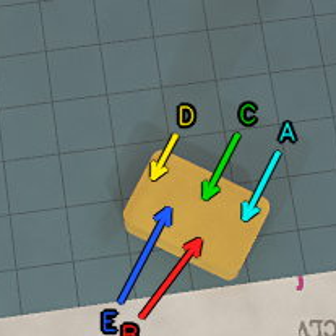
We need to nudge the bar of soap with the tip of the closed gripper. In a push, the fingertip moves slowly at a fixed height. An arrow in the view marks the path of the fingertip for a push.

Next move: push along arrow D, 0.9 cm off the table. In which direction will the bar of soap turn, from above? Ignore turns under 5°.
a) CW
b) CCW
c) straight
b
